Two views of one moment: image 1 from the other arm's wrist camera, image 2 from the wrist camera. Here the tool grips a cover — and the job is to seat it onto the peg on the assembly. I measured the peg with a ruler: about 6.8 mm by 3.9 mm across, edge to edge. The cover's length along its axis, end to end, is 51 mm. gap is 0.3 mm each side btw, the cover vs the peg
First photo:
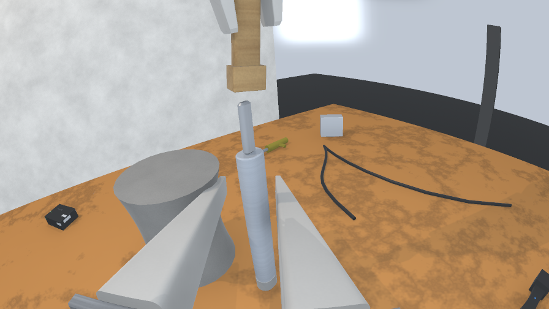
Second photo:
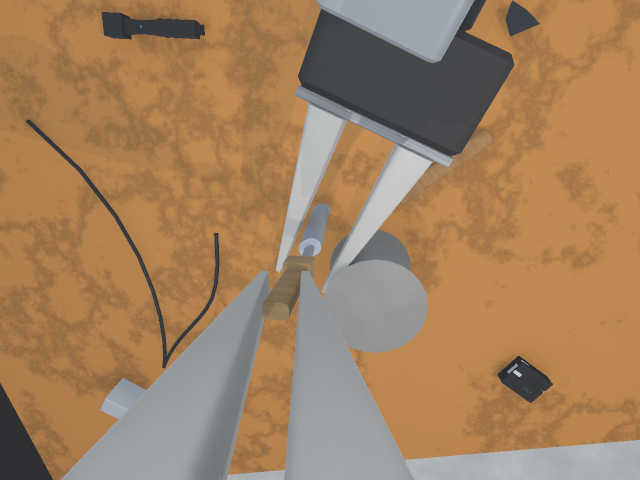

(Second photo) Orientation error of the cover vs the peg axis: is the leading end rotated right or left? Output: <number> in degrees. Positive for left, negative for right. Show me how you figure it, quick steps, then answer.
Leading end at [301, 265]
50 mm back along its center line: [276, 309]
If it were straight, that would be at [286, 312]
The difference has a component of 10.4 px left
At about 2.46 px/mm, that's 10.4 / 2.46 = 4.2 mm
Its rear end leans asin(4.2 / 50) = 5° that way, so its leading end points right
Answer: -5

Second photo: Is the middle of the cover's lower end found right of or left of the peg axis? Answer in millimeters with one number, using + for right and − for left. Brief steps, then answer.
Leading end at [301, 265], peg at [304, 263]
Gap along the axis ≈ 5.5 mm
Pushed straight on, it lands at [302, 262]
Its miss has a component of 2.7 px left
Scale that way ≈ 1.83 px/mm
Offset = 2.7 / 1.83 = 1.5 mm
Answer: -1.5

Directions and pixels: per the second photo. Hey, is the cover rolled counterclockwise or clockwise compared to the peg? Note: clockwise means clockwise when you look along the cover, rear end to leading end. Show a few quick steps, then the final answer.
Across its leading end, its midline runs from [288, 265] to [314, 266]
Matched to the peg, that would run from [289, 271] to [312, 260]
So it's rolled about 29° clockwise
Answer: clockwise
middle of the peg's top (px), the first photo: [243, 101]
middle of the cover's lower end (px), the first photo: [245, 89]
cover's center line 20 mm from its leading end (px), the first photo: [245, 42]
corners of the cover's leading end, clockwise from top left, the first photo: [226, 88], [256, 86], [266, 90], [233, 92]
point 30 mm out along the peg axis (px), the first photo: [237, 32]
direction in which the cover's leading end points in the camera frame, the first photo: [-0.01, 0.91, 0.41]
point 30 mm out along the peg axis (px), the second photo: [297, 287]
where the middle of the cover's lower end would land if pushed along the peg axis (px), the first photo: [247, 101]
